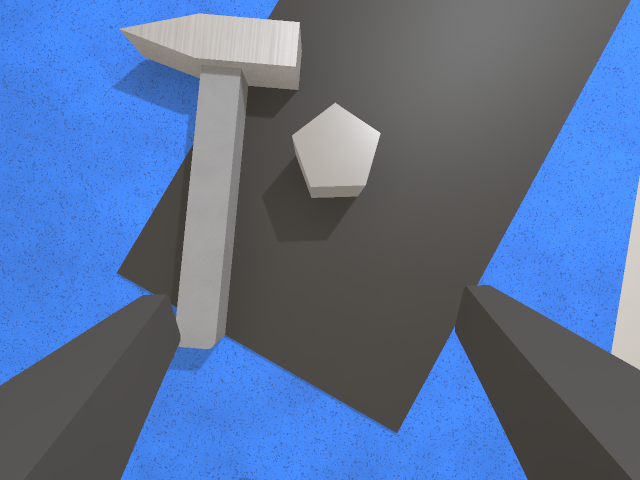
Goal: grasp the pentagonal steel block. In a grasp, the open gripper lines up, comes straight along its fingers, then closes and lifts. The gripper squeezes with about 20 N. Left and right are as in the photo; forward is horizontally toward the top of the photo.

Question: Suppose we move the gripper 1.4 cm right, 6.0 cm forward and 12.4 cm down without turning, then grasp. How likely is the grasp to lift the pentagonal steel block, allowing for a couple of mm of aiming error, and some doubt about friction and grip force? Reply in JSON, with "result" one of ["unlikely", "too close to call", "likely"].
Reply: {"result": "too close to call"}

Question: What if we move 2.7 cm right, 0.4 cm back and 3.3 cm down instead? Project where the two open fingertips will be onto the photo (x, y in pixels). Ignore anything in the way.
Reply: (278, 309) and (489, 302)

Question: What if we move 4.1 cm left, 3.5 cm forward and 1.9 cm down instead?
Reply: (83, 206) and (319, 200)

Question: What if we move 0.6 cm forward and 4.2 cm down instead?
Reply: (218, 281) and (415, 276)

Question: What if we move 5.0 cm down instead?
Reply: (224, 294) and (409, 289)
